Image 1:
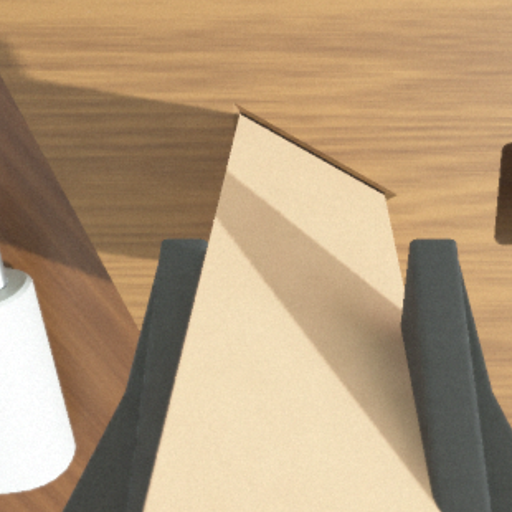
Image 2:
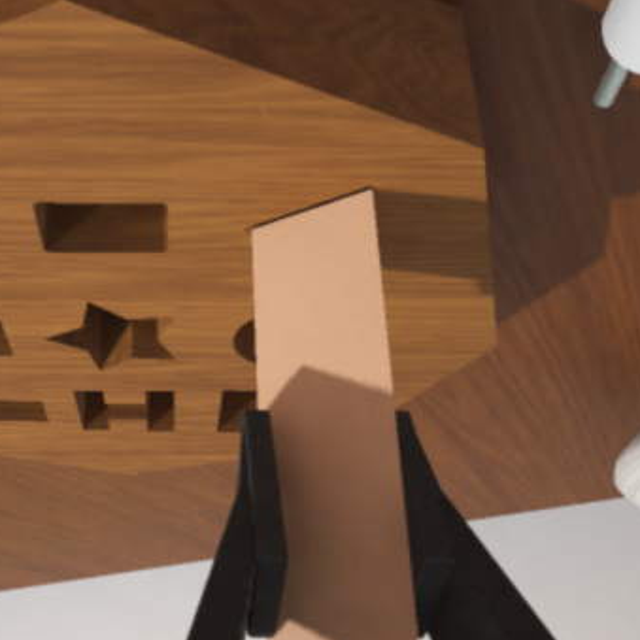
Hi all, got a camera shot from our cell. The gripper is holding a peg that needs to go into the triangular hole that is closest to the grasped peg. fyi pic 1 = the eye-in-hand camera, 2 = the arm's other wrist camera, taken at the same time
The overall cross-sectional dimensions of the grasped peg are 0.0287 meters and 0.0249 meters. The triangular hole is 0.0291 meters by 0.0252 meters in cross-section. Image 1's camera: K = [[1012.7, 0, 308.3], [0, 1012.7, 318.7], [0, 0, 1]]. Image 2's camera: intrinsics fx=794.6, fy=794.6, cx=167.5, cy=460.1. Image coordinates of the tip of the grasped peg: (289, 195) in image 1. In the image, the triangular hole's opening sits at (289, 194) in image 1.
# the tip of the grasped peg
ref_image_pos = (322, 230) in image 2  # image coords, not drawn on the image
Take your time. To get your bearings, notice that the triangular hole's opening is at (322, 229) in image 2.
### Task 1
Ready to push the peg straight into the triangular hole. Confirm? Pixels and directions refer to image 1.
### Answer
Yes. It's lined up and straight, so push it straight in.
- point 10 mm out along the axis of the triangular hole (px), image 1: (288, 214)
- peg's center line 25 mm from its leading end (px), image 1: (287, 248)
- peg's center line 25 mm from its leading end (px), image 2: (329, 322)
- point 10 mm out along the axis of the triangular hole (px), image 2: (324, 265)
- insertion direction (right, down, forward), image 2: [0.01, -0.93, 0.36]
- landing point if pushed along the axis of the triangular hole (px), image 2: (322, 229)
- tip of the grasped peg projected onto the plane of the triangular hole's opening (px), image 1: (289, 195)
